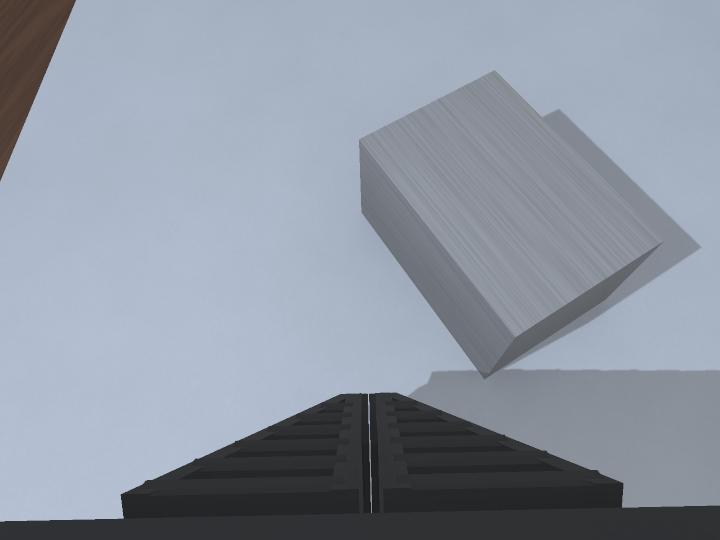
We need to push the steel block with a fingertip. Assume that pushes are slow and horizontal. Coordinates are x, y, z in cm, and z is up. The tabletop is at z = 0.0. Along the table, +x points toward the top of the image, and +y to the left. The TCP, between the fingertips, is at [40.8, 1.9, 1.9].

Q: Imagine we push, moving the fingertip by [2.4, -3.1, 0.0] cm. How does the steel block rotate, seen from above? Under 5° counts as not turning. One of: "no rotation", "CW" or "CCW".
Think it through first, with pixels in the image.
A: The push goes from [369, 428] to [520, 309].
In the image, it goes mostly right.
The center of mass is at [489, 224]. Projected to the push's height, it's at [493, 214].
The push's line passes below the center of mass.
Pushing right, below the center of mass, turns it counterclockwise.
Answer: CCW
